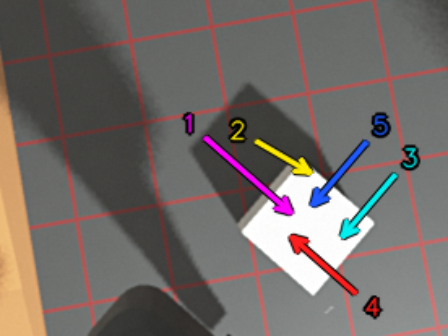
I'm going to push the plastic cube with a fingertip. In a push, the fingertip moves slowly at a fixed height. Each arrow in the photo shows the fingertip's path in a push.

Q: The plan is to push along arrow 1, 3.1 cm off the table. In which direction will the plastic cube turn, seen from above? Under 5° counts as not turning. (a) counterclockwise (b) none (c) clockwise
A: b
